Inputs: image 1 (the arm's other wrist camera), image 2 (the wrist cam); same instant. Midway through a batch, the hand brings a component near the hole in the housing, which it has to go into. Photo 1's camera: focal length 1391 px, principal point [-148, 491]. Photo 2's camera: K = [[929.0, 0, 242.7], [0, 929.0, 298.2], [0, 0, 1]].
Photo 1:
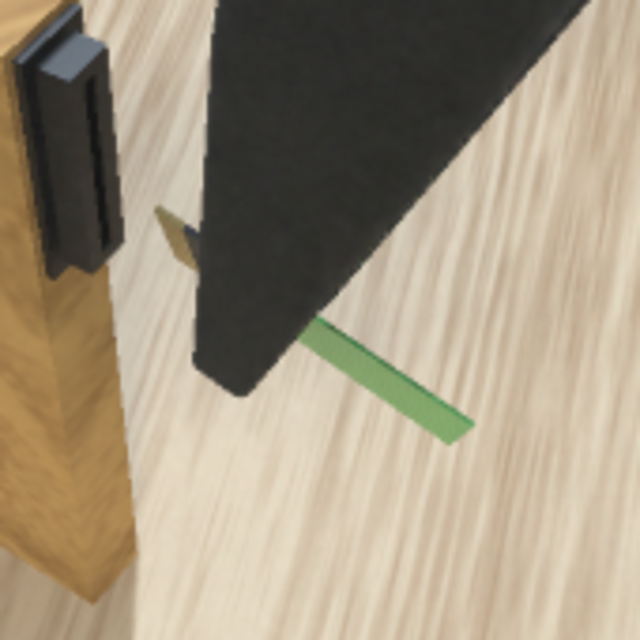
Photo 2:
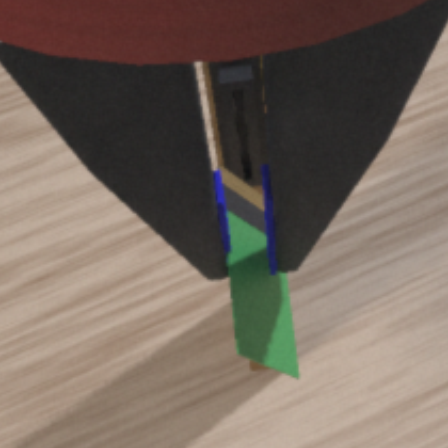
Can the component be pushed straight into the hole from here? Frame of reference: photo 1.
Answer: No. Tilt the component's tail end 10 degrees toward the top of the picture and 13 degrees toward the viewer, pivoting on its tip. Twist it 26 degrees clockwise, as seen from its tail end. Move the component 3.8 mm toward the top of the picture and 5.0 mm toward the viewer. Then slide it straight in.
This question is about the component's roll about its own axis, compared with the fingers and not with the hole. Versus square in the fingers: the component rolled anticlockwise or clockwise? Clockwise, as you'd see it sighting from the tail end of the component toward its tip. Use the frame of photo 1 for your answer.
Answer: Anticlockwise
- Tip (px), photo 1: [167, 232]
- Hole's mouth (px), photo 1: [99, 168]
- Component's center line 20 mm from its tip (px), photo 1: [302, 326]
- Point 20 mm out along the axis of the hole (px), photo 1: [238, 229]
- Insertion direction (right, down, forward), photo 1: [-0.72, -0.47, 0.51]
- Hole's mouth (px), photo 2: [243, 137]
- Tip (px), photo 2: [249, 188]
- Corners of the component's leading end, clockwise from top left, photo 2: [217, 167], [220, 165], [278, 207], [275, 208]
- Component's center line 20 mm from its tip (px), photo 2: [258, 270]
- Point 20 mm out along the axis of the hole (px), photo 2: [251, 203]
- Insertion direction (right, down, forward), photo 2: [-0.08, -0.80, 0.59]
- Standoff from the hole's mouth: 9.8 mm
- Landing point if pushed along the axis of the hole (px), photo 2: [245, 157]
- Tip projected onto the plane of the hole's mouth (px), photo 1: [103, 204]
